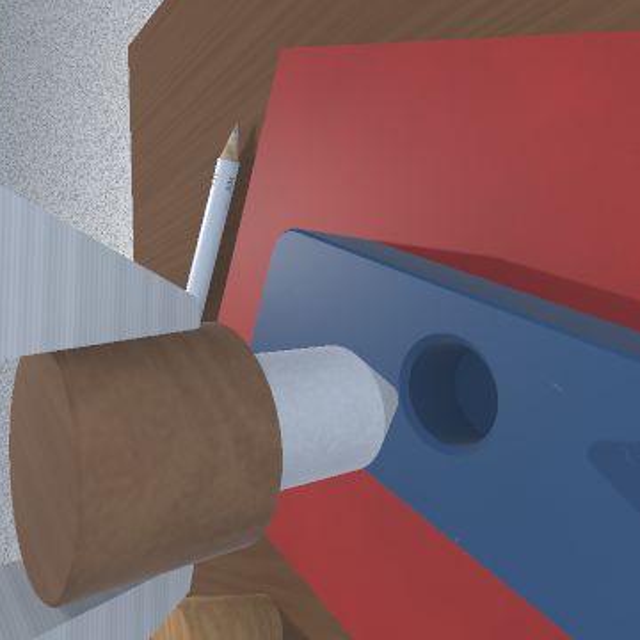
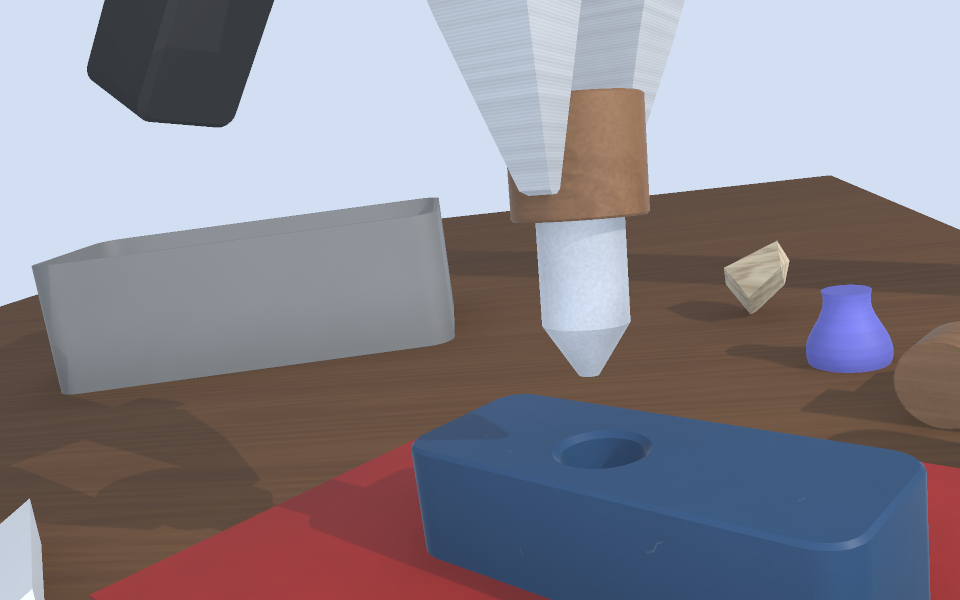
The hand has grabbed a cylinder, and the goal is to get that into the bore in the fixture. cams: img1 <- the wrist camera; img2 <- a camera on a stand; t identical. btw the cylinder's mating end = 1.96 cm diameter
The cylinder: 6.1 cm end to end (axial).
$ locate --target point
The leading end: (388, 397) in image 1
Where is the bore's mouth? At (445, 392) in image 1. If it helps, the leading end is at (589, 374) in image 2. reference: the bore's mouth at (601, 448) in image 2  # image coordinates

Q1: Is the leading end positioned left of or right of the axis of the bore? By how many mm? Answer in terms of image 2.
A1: left, 1 mm
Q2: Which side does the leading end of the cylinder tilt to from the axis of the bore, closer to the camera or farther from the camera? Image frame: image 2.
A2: closer
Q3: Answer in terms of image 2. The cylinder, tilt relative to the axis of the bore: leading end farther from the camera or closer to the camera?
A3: closer
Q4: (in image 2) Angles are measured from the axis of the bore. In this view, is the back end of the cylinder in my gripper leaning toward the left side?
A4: No
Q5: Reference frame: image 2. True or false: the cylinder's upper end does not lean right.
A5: false
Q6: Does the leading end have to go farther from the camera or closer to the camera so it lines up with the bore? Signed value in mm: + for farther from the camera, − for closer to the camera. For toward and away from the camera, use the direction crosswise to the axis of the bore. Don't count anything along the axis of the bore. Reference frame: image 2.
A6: 0
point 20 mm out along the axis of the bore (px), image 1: (374, 396)
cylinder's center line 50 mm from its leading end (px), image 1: (122, 446)
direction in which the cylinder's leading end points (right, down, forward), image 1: [0.85, 0.05, 0.53]
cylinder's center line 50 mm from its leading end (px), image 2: (575, 149)
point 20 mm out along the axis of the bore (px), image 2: (592, 364)
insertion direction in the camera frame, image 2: [0.13, 0.97, 0.20]
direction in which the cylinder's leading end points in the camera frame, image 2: [0.07, 0.99, 0.13]
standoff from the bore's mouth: 18 mm
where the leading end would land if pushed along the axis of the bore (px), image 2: (597, 448)
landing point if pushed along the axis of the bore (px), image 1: (450, 393)
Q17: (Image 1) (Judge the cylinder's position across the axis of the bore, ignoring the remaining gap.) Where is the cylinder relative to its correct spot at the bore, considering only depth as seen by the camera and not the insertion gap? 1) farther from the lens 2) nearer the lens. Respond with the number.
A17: 2
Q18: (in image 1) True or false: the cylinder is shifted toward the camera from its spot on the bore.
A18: True
